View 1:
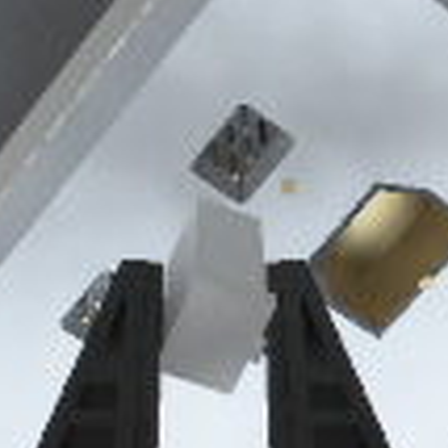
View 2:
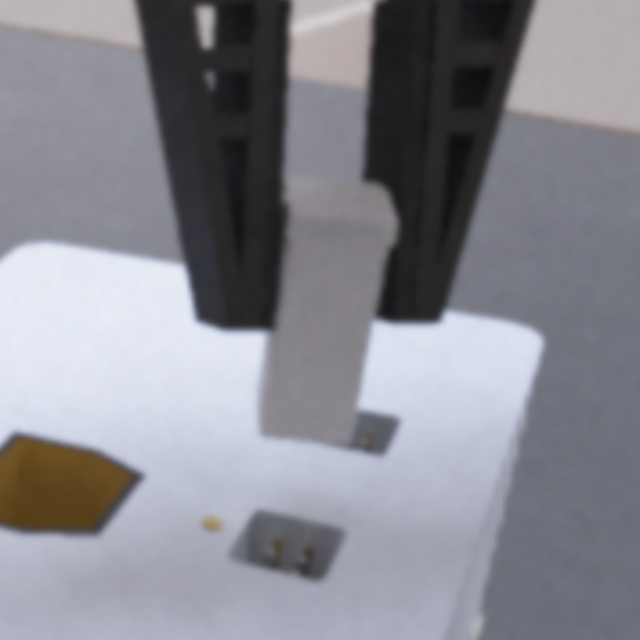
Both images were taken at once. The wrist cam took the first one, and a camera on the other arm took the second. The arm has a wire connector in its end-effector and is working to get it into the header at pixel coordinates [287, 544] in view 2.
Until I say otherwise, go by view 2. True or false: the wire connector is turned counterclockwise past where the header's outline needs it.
True
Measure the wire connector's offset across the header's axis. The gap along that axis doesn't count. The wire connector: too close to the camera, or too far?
Too far
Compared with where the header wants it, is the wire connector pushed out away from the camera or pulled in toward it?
Pushed out
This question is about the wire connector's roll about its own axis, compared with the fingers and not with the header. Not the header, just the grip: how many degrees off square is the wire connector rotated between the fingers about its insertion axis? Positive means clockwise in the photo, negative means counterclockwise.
22°
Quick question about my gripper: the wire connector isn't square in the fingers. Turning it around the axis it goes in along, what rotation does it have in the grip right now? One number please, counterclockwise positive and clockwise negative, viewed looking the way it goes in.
-22°
